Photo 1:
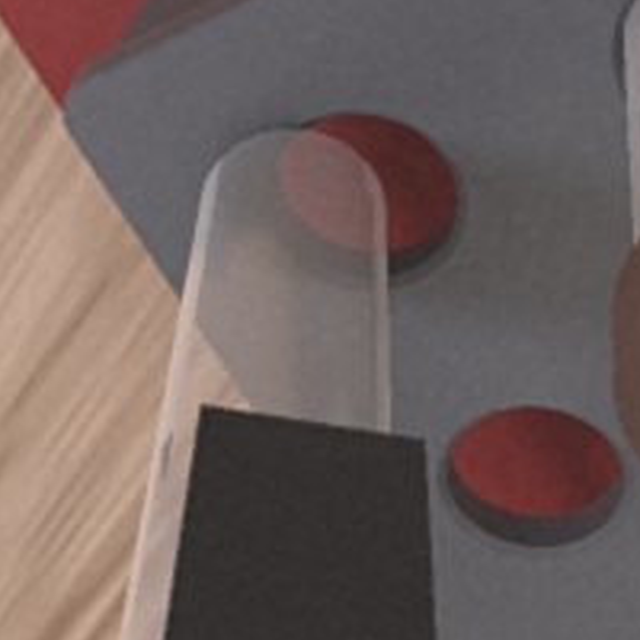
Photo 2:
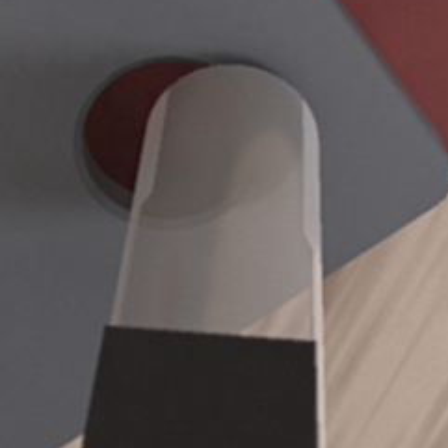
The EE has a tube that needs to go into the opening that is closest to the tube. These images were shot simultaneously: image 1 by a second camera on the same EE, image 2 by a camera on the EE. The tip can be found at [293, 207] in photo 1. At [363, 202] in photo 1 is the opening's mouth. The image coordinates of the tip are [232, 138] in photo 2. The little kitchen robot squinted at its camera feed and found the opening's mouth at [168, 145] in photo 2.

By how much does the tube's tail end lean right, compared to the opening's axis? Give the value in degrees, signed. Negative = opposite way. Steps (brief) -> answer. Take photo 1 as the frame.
Tip at [293, 207]
30 mm back along its center line: [279, 381]
If it were straight, that would be at [238, 393]
The difference has a component of 36.4 px right
At about 12.48 px/mm, that's 36.4 / 12.48 = 2.9 mm
Its tail end leans asin(2.9 / 30) = 6° that way, so its tip points left
So: 6

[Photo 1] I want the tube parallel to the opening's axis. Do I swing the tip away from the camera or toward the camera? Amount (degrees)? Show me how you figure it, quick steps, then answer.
Tip at [293, 207]
30 mm back along its center line: [279, 381]
If it were straight, that would be at [238, 393]
The difference has a component of 20.2 px toward the camera
At about 10.01 px/mm, that's 20.2 / 10.01 = 2.0 mm
Its tail end leans asin(2.0 / 30) = 4° that way, so its tip points away from the camera
So: Toward, 4 deg
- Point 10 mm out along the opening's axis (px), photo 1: [350, 257]
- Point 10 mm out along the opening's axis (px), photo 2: [171, 188]
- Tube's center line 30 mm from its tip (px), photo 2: [218, 300]
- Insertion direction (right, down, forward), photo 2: [-0.03, -0.37, 0.93]
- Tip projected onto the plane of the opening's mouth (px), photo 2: [231, 133]
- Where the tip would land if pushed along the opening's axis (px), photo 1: [294, 201]

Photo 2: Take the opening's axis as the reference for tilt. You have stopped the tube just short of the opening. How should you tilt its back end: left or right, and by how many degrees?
Right, 6°

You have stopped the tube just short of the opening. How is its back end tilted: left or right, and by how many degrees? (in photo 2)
Left, 6°
